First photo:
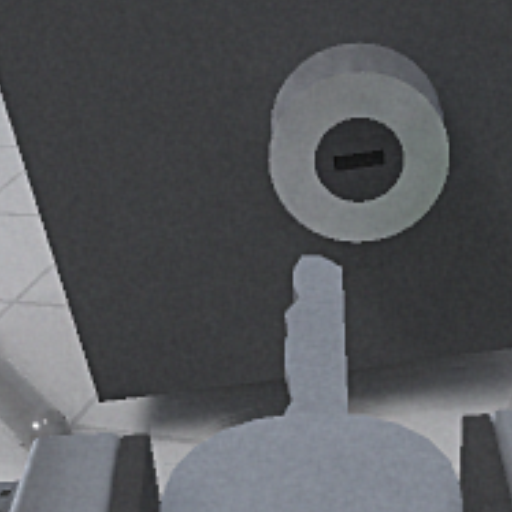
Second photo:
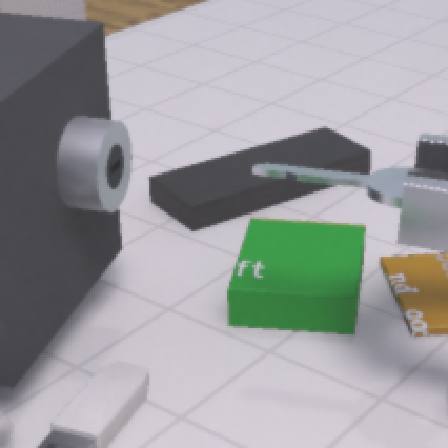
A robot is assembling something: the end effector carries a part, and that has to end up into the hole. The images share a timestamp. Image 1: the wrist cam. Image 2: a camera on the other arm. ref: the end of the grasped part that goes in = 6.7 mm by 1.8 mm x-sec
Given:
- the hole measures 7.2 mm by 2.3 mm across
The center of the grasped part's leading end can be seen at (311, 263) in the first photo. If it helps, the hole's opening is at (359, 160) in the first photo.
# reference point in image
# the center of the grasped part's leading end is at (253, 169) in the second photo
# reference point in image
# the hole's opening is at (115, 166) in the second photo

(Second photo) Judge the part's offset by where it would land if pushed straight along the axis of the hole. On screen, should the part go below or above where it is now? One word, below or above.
below
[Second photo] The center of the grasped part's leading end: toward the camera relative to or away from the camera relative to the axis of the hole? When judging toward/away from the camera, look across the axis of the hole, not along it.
toward
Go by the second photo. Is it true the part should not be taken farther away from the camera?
No
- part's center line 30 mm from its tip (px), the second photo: (365, 182)
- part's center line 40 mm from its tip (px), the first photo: (311, 490)
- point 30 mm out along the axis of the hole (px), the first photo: (367, 262)
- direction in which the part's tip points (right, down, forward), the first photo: [0.00, -0.60, 0.80]
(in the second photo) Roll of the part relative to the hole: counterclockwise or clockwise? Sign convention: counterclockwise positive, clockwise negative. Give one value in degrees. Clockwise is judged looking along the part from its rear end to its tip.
-6
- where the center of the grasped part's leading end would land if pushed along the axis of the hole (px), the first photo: (311, 119)
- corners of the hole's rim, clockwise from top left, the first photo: (332, 156), (383, 149), (385, 164), (335, 171)
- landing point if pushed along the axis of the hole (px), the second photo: (105, 151)
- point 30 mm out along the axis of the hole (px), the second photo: (218, 179)
